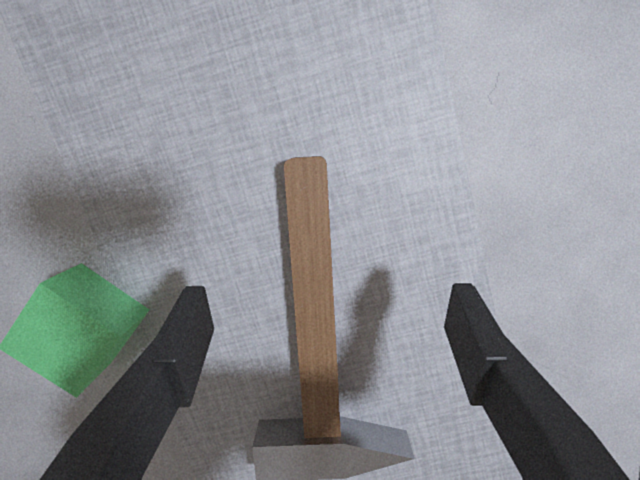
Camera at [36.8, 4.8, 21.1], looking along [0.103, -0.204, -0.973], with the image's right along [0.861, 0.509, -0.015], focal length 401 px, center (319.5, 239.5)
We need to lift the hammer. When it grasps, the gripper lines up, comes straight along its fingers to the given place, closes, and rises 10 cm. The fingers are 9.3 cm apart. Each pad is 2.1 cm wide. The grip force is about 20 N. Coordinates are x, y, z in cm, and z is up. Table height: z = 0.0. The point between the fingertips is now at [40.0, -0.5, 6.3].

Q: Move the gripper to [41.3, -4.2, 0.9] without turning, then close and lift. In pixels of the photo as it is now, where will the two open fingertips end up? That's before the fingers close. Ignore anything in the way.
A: [227, 334] and [397, 333]

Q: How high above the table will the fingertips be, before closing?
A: 0.9 cm

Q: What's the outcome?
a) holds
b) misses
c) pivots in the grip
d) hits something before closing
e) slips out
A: a

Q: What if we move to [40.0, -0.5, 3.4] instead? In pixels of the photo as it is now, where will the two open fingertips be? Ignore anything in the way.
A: [228, 283] and [428, 281]

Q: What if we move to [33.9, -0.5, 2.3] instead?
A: [119, 213] and [314, 210]

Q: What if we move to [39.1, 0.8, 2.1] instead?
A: [230, 244] and [422, 241]

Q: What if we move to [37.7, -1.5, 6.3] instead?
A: [146, 299] and [383, 297]
